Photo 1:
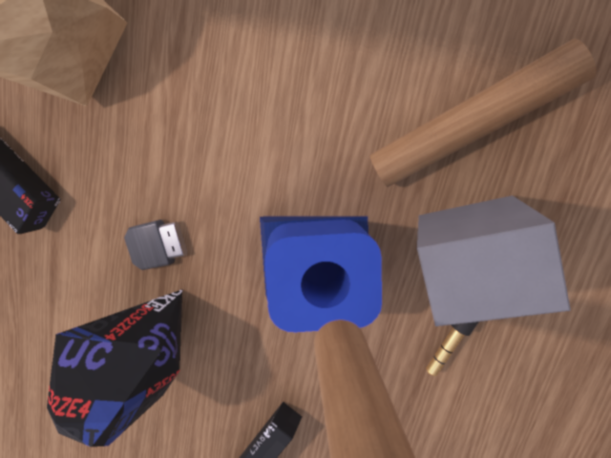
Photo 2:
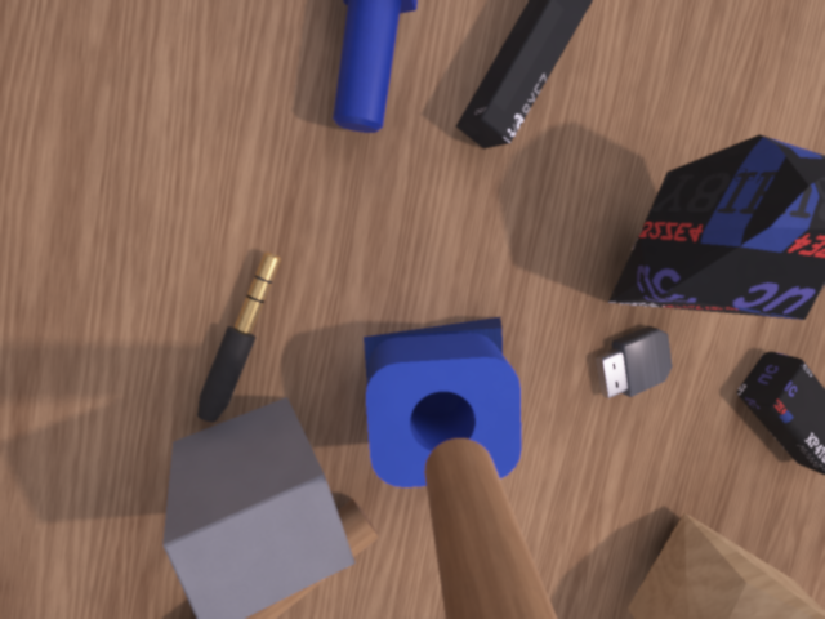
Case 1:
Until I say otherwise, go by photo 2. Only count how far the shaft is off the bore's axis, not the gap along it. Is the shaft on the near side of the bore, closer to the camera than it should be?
Yes
